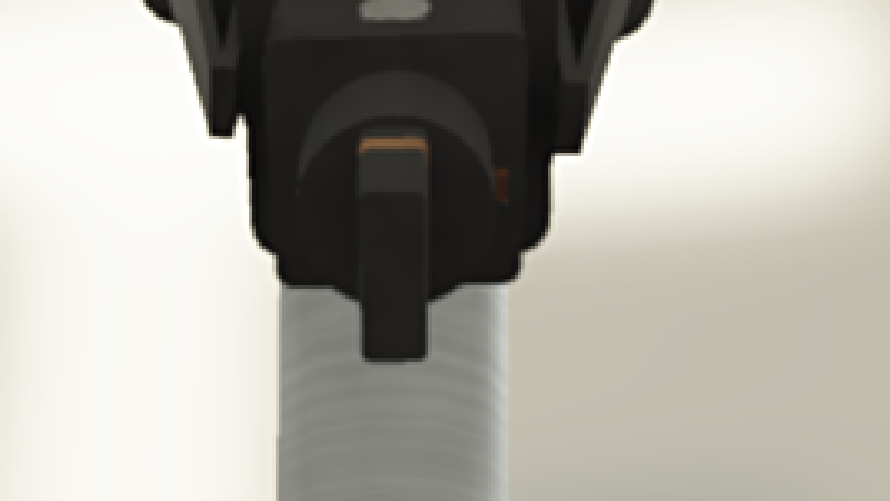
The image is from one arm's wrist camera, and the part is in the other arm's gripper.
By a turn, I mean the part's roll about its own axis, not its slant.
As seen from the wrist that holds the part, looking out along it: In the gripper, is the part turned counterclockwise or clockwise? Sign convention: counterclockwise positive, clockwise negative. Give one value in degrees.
-4
